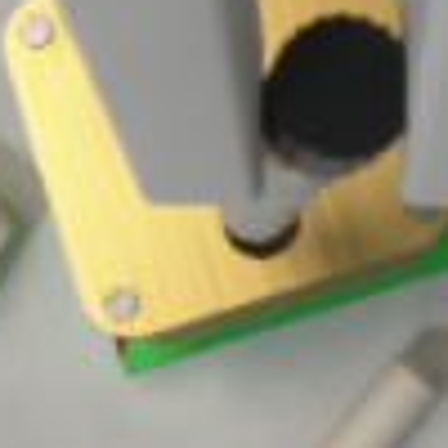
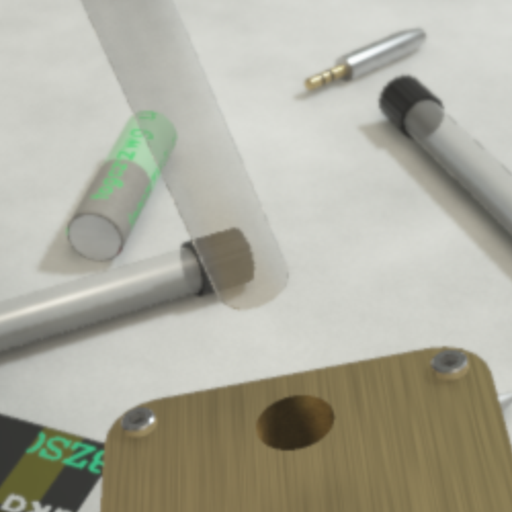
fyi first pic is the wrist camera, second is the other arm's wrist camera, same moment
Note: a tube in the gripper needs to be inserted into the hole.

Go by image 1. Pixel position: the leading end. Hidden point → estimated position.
[255, 203]
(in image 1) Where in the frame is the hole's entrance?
[261, 220]
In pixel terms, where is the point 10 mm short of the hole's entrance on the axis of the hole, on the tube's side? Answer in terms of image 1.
[258, 214]
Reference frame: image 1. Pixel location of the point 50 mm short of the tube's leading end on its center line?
[294, 152]
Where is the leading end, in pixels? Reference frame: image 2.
[255, 287]
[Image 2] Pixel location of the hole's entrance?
[294, 422]
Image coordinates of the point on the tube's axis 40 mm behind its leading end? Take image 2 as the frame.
[145, 39]
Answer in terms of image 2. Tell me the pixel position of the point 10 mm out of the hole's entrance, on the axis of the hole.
[280, 370]
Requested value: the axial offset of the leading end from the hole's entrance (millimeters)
25 mm
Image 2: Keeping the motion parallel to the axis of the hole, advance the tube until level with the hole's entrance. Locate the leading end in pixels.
[293, 422]
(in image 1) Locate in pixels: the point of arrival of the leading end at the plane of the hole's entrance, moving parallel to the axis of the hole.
[262, 220]
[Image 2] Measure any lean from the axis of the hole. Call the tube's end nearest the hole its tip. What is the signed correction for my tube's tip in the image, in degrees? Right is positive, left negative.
-7°
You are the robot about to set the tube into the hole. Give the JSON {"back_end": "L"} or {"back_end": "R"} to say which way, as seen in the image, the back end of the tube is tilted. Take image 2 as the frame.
{"back_end": "L"}
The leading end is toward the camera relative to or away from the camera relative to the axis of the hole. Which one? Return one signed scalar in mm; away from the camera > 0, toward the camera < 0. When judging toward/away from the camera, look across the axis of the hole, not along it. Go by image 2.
0
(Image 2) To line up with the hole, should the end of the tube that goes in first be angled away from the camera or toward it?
away
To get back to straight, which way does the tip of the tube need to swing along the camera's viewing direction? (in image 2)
Away from the camera
